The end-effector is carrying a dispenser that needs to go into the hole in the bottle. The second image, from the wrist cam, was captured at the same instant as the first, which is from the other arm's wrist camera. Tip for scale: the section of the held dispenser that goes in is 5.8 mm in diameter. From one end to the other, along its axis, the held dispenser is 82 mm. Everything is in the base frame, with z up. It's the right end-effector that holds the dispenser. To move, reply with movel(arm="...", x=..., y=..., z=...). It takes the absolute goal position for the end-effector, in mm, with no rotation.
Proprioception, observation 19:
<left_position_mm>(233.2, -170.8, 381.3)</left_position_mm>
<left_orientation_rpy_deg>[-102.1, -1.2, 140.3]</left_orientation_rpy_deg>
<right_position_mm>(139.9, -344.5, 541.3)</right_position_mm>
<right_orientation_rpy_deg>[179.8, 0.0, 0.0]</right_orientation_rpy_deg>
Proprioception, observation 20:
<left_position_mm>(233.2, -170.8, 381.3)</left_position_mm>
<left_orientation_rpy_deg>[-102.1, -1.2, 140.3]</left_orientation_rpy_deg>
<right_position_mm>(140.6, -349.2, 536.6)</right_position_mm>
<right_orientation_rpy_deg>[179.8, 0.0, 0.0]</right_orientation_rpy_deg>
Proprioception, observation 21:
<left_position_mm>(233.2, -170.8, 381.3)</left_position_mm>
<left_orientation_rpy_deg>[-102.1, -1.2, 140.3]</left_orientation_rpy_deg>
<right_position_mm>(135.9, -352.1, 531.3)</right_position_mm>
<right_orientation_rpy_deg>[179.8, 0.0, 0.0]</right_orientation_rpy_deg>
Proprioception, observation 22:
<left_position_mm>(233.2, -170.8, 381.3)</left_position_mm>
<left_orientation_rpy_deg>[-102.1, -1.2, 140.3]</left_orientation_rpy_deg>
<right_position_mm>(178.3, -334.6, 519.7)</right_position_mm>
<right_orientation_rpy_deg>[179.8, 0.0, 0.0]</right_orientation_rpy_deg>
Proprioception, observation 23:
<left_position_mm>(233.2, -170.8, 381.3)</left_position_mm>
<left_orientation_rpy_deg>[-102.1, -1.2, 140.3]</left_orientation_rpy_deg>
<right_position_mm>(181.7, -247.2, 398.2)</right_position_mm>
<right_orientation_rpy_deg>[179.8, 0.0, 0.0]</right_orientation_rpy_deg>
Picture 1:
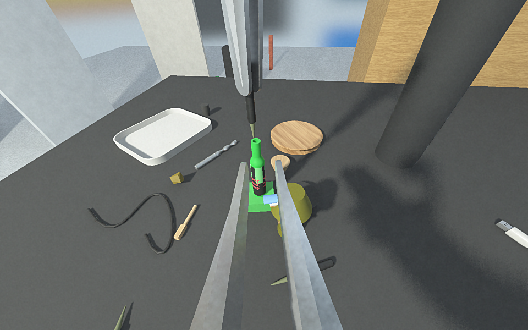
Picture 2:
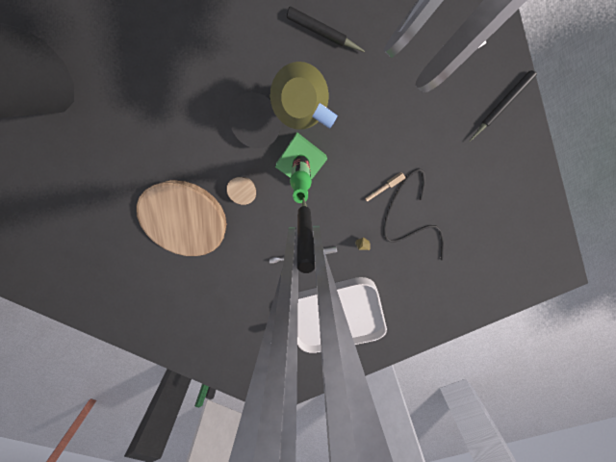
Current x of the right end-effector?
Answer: 181.7
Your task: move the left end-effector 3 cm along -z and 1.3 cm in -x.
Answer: movel(arm="left", x=220.2, y=-170.8, z=351.3)
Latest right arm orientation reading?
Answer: [179.8, 0.0, 0.0]
